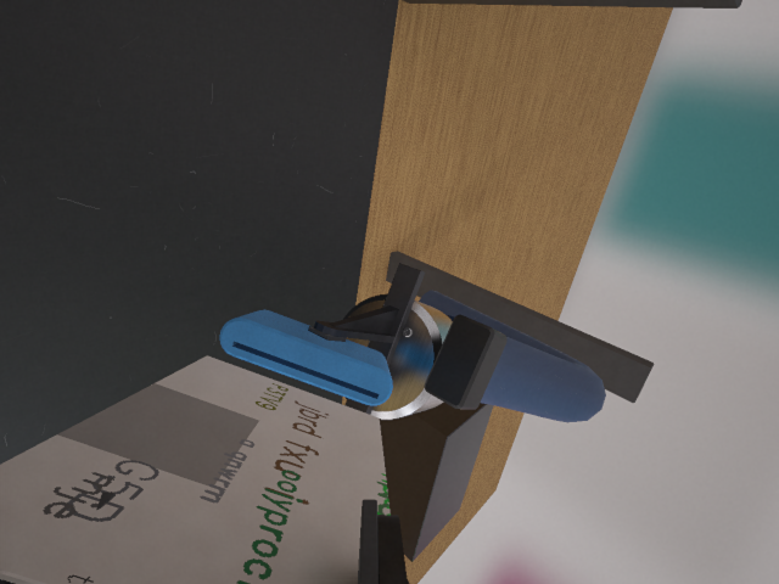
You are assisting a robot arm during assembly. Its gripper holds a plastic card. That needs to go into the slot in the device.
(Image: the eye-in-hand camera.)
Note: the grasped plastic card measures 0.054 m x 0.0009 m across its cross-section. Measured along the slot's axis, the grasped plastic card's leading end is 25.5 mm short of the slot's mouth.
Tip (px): (294, 388)
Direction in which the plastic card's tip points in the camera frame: [-0.06, -0.04, 1.00]
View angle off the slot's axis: 14°
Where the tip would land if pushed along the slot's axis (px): (305, 370)

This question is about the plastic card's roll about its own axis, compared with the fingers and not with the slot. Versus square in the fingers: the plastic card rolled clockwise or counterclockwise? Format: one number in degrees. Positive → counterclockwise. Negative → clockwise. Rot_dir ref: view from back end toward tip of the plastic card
-18

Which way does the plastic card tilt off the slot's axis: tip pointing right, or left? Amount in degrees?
0°

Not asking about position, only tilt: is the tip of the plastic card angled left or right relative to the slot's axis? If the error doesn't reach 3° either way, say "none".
none

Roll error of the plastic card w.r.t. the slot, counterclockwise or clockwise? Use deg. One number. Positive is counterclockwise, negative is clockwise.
0

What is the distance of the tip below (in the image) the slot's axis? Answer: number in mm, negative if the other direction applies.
-0.1

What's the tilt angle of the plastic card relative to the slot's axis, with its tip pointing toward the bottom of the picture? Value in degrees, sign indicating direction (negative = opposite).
-1
